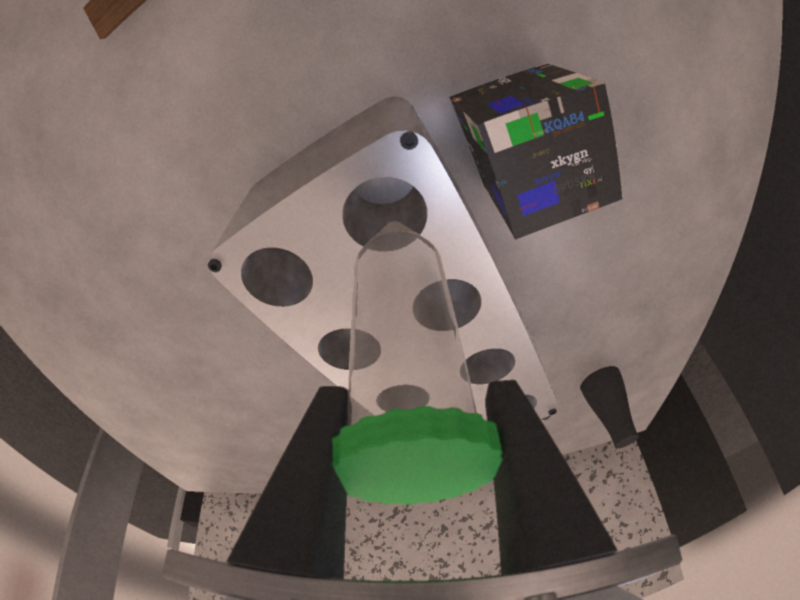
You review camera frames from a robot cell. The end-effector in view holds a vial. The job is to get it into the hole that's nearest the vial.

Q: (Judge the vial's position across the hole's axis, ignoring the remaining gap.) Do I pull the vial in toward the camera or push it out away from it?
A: Pull it in toward the camera, 6.0 mm.

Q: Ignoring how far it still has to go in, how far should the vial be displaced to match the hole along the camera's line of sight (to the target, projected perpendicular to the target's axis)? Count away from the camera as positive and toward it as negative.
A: -6.0 mm

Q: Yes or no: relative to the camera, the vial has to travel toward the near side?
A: Yes

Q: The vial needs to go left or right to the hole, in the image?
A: Left
